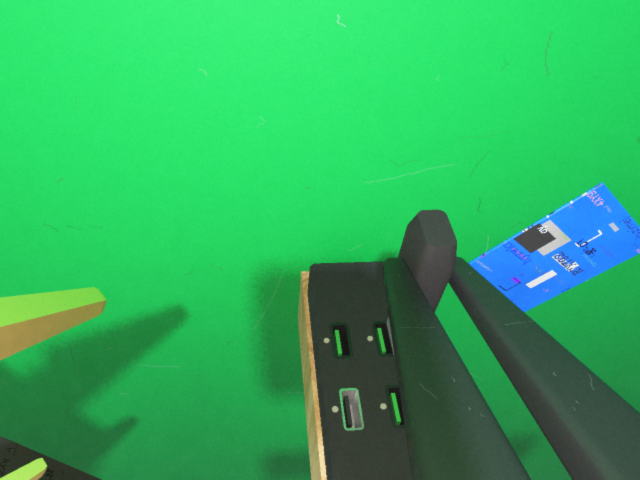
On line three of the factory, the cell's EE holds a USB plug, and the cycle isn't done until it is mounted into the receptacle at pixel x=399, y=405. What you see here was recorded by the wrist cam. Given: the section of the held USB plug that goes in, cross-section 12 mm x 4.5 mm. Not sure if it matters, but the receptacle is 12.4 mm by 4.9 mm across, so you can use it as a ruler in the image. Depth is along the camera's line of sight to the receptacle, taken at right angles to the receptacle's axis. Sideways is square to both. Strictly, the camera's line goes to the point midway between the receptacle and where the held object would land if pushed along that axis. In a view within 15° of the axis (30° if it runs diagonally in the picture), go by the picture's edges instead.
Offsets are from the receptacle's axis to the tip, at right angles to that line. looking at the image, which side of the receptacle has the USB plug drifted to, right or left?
left
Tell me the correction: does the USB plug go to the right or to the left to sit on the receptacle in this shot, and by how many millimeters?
To the right, 8.4 millimeters
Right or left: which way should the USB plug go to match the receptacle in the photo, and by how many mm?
Right, 8.4 mm
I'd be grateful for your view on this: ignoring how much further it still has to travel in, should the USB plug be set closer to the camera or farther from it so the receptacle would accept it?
closer
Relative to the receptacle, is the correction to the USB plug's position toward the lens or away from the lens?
Toward the lens
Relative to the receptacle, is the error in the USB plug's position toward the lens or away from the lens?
Away from the lens
